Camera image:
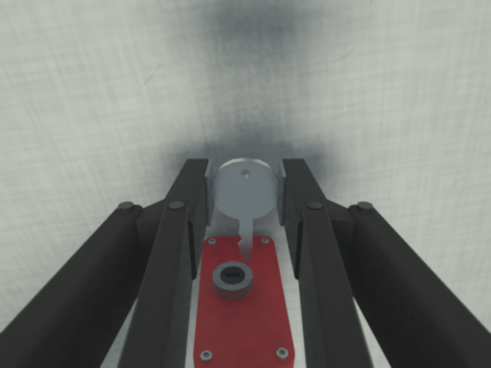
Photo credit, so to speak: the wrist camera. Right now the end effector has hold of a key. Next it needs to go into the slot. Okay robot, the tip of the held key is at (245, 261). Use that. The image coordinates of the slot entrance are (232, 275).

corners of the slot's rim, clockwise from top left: (225, 273), (239, 272), (240, 276), (225, 277)
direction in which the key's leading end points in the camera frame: [0.00, 0.89, 0.46]
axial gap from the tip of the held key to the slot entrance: 9.6 mm
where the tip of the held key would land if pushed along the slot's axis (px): (244, 275)
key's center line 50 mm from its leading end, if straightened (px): (246, 167)
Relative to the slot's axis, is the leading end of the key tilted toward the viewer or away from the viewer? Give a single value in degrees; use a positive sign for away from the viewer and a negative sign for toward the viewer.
-2
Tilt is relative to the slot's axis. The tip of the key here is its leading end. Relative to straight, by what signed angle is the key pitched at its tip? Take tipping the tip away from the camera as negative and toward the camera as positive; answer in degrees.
+2°
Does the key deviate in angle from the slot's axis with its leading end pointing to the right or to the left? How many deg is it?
0°
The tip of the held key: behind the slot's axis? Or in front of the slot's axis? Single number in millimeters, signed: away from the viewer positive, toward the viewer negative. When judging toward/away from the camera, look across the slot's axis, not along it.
-0.5
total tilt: 2°
